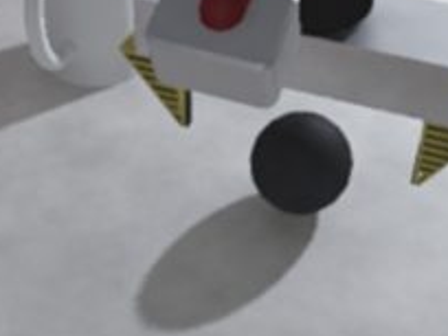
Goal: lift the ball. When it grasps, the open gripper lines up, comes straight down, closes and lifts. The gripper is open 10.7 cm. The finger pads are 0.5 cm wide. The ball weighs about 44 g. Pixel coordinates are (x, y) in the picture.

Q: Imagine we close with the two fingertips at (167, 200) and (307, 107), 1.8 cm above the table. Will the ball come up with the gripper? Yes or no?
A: No
